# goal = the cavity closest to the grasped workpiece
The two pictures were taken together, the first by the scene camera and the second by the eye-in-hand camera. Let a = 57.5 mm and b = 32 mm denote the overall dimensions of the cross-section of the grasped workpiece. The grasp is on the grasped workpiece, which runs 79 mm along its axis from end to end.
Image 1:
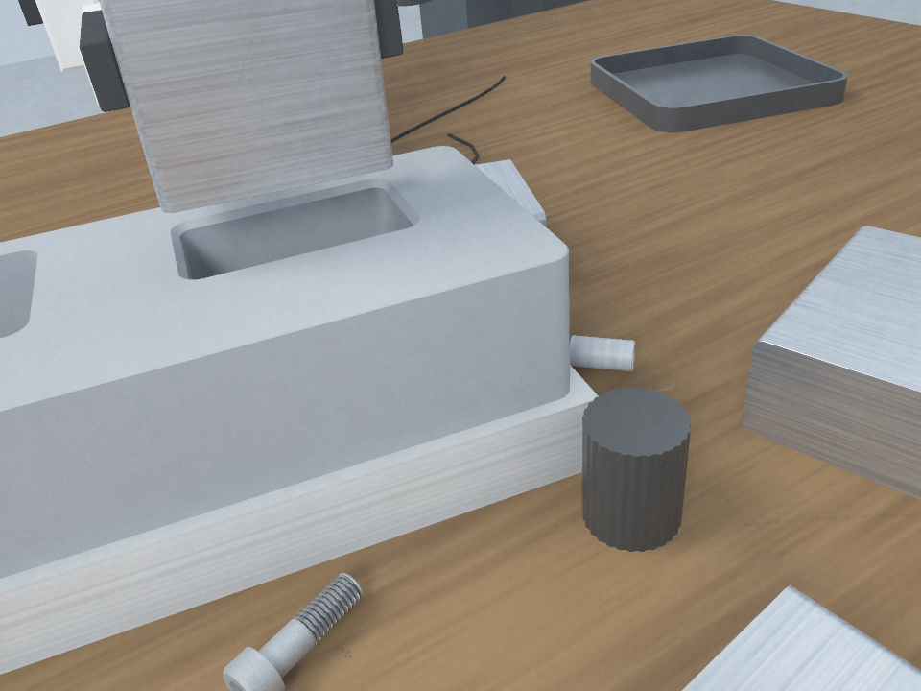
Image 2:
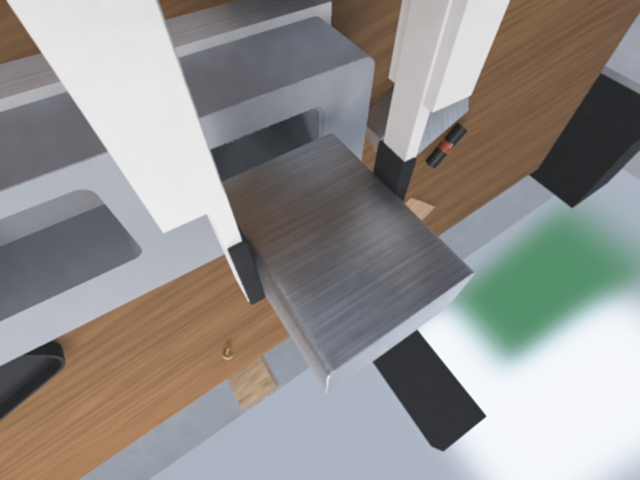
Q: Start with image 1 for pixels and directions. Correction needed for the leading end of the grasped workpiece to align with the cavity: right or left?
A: right

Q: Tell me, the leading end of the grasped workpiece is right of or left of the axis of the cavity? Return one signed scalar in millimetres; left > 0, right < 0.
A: +2.1

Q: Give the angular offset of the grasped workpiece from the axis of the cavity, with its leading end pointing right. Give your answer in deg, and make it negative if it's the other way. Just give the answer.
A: -1.1

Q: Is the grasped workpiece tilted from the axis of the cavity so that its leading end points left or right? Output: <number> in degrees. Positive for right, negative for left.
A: -1.1

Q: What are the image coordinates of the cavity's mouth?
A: [293, 224]

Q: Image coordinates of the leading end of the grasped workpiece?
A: [272, 168]

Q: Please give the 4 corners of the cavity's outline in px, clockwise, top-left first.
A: [176, 225], [380, 179], [416, 222], [187, 278]

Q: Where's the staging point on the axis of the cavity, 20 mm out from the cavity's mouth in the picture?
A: [277, 153]

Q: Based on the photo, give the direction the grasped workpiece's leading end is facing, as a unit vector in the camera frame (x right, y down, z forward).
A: [0.07, 0.83, 0.56]

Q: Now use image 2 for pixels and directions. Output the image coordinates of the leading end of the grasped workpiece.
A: [279, 184]

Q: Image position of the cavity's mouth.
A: [266, 161]

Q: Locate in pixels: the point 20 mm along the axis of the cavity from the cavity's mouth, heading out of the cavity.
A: [288, 190]

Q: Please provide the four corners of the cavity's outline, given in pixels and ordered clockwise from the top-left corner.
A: [194, 159], [321, 108], [320, 163], [215, 211]

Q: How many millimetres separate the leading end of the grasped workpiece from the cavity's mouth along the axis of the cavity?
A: 16.0 mm

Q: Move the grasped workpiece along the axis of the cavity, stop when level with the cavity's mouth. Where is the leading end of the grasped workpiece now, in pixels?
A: [262, 162]

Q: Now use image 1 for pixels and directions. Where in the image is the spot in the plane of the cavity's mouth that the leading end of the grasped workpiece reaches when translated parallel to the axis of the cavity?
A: [285, 225]
